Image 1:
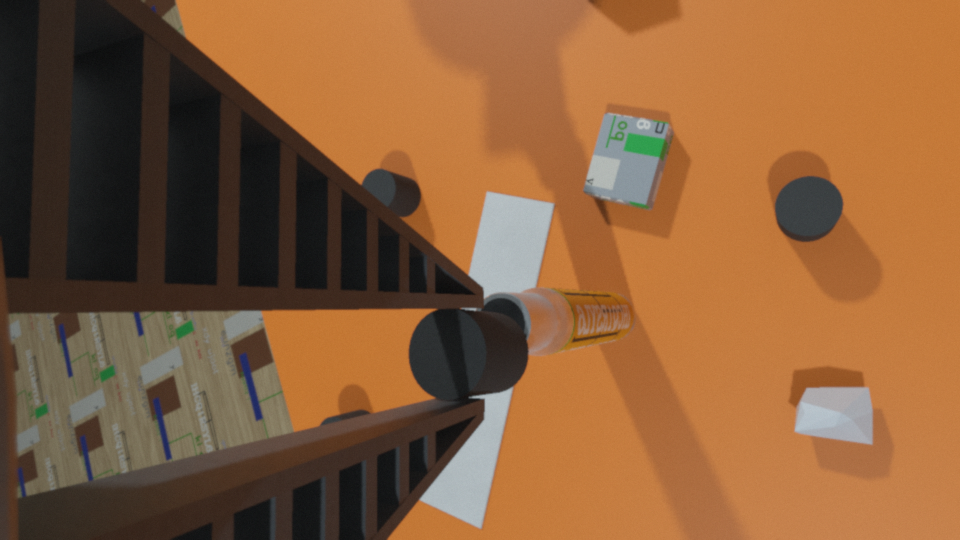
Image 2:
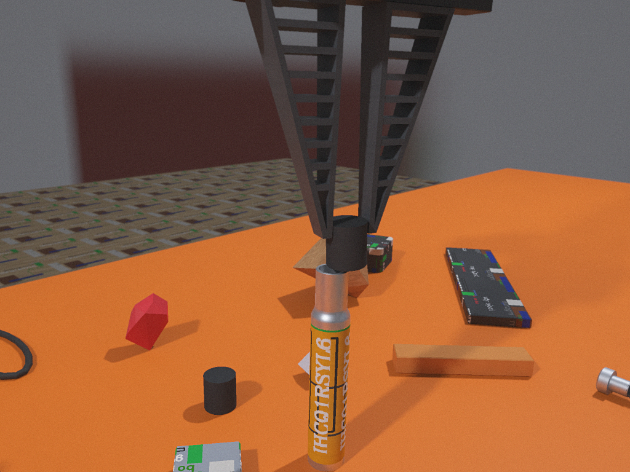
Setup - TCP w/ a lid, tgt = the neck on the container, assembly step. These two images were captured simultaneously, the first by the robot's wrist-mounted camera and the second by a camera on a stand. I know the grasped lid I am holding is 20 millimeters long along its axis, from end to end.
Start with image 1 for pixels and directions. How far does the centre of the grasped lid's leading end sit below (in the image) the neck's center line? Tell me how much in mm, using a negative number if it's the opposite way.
6.3
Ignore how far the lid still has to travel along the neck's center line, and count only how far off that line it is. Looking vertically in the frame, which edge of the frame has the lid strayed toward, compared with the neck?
The bottom edge
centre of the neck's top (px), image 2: (332, 268)
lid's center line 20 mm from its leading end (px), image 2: (346, 222)
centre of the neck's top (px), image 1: (500, 324)
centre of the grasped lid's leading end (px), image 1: (492, 352)
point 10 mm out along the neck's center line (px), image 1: (481, 325)
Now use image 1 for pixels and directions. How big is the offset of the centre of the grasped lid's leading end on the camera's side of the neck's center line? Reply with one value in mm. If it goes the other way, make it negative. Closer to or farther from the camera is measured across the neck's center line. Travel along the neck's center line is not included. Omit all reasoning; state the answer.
-2.0
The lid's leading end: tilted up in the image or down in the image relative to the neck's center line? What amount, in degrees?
down, 4°
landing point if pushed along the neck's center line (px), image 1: (496, 352)
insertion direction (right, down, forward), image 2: [-0.02, 0.96, 0.27]
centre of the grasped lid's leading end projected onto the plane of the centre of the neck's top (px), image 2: (346, 267)
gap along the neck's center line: 1.8 mm
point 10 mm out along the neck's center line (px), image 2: (333, 247)
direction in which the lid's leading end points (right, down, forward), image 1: [0.48, 0.11, 0.87]
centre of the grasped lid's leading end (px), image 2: (346, 263)
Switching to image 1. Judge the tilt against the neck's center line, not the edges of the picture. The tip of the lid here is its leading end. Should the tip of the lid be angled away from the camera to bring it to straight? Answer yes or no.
yes
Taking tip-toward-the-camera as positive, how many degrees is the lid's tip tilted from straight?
2 degrees
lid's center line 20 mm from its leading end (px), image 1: (447, 353)
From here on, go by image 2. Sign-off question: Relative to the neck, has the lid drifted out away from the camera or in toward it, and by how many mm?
Out away from the camera, 2.1 mm
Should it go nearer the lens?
Yes
